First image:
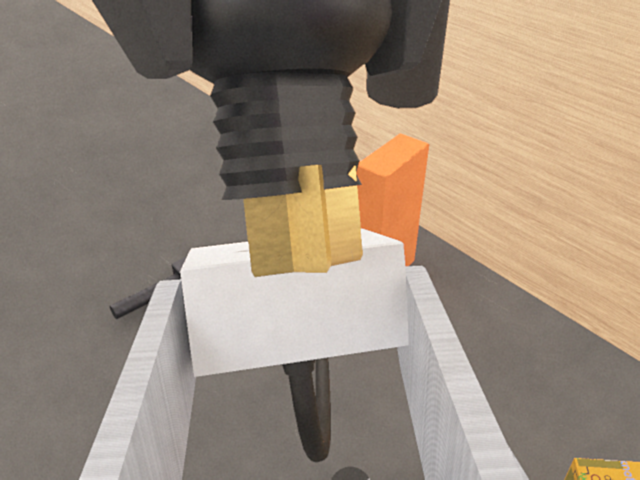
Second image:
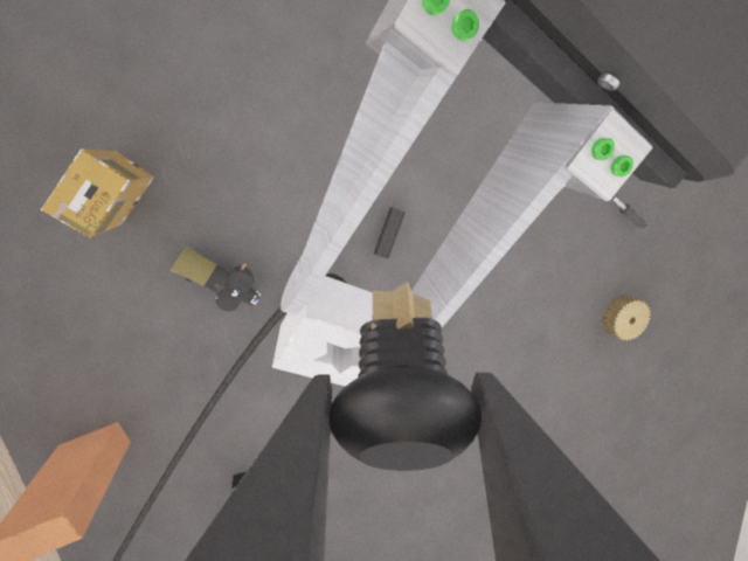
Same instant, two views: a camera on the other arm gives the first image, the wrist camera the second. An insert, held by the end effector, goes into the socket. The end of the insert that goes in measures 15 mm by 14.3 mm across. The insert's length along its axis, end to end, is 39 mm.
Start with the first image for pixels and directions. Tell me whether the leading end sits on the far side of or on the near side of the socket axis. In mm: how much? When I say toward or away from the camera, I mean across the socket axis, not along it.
32 mm to the near side
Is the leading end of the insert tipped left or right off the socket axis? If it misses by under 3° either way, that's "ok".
ok
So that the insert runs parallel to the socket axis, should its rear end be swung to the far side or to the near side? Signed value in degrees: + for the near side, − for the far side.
0
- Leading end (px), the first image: (302, 266)
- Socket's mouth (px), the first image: (285, 246)
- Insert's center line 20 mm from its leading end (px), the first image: (286, 107)
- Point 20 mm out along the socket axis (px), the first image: (272, 132)
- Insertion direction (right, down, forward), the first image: [0.10, 0.99, 0.11]
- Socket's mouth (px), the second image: (343, 358)
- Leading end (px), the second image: (399, 300)
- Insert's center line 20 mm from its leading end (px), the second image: (402, 369)
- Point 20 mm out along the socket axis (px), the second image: (338, 421)
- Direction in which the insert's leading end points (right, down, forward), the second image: [0.01, -0.72, 0.69]
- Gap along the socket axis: 1 mm
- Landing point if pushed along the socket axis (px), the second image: (399, 298)
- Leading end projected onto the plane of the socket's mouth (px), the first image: (303, 272)
